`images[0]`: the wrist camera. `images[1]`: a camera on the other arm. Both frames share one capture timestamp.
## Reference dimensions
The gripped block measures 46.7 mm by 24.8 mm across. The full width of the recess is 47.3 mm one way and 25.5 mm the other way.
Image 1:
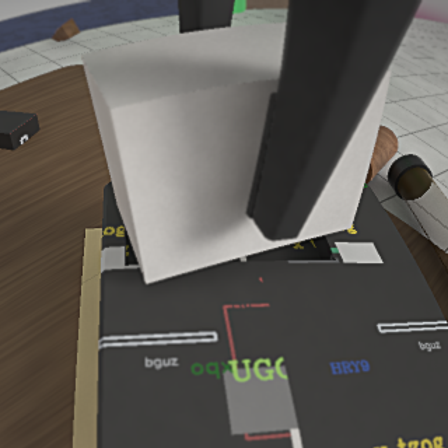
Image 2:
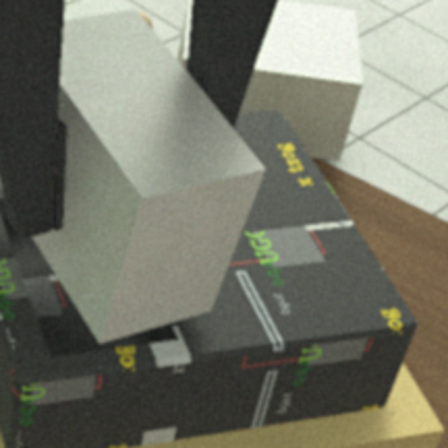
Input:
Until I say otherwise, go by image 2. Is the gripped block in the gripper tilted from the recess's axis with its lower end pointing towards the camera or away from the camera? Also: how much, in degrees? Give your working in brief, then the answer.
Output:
Lower end at [99, 242]
30 mm back along its center line: [130, 128]
If it were straight, that would be at [116, 118]
The difference has a component of 6.7 px towards the camera
At about 3.17 px/mm, that's 6.7 / 3.17 = 2.1 mm
Its top leans asin(2.1 / 30) = 4° that way, so its lower end points away from the camera
So: 4° away
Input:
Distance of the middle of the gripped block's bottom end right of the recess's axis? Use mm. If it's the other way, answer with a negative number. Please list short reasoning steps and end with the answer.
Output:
Lower end at [99, 242], recess at [82, 265]
Gap along the axis ≈ 5.4 mm
Pushed straight in, it lands at [96, 262]
Its miss has a component of 13.8 px right
Scale that way ≈ 4.96 px/mm
Offset = 13.8 / 4.96 = 2.8 mm
So: 2.8
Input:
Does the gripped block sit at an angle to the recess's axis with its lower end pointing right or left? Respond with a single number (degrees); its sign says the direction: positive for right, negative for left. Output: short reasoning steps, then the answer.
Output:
Lower end at [99, 242]
30 mm back along its center line: [130, 128]
If it were straight, that would be at [116, 118]
The difference has a component of 14.7 px right
At about 5.5 px/mm, that's 14.7 / 5.5 = 2.7 mm
Its top leans asin(2.7 / 30) = 5° that way, so its lower end points left
So: -5
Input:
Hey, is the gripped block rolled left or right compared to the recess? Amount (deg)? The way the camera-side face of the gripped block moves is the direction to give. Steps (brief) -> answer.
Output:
Across its lower end, its midline runs from [44, 256] to [152, 229]
Matched to the recess, that would run from [39, 246] to [157, 238]
So it's rolled about 13° right
So: 13° right
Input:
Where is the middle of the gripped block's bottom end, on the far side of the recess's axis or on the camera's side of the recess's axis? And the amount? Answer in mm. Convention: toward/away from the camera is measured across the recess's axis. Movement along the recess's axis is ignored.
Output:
1.6 mm to the far side
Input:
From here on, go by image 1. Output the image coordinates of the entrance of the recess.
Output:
[225, 222]
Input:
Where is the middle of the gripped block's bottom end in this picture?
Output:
[233, 213]
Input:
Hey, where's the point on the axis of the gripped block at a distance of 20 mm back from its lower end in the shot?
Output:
[234, 136]
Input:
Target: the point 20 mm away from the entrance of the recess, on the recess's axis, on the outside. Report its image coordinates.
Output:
[234, 148]
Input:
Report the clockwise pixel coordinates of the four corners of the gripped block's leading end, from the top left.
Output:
[117, 205], [296, 162], [350, 228], [146, 283]
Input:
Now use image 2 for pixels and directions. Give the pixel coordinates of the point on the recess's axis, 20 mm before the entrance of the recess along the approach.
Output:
[92, 188]
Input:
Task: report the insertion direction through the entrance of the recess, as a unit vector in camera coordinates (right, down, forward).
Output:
[-0.11, 0.71, 0.69]
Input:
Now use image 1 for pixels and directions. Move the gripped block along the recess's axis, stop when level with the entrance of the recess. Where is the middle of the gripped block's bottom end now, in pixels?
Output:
[230, 231]
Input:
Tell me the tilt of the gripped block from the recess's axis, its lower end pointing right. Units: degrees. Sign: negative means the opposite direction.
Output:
4
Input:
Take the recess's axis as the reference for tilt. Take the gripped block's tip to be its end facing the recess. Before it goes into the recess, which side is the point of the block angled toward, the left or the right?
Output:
It's angled toward the right.
